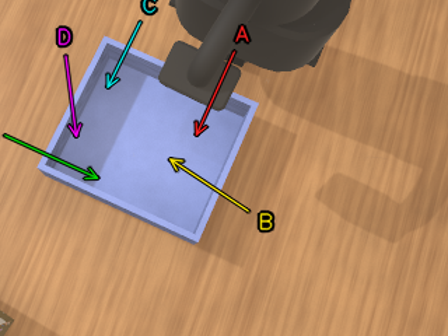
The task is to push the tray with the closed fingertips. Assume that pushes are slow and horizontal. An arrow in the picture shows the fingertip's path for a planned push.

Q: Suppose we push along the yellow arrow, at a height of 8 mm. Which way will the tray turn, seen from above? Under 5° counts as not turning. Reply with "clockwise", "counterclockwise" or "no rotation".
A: no rotation
